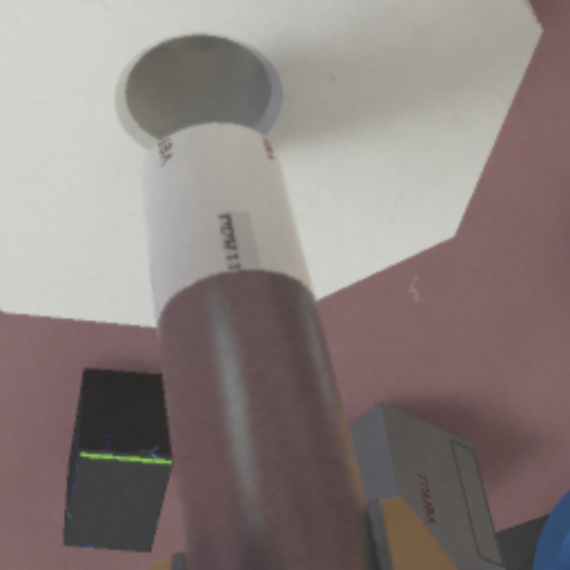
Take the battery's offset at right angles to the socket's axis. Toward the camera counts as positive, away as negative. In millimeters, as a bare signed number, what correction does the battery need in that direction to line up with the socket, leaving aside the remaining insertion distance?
3
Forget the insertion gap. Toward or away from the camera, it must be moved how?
Toward the camera
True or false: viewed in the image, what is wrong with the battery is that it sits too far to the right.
True
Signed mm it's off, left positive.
-1 mm
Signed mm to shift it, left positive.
1 mm
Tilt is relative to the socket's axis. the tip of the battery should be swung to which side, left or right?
right
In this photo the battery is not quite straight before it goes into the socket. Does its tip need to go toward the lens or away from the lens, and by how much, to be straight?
Away from the lens, 4°
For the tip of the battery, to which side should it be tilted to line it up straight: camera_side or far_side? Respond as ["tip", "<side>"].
["tip", "far_side"]
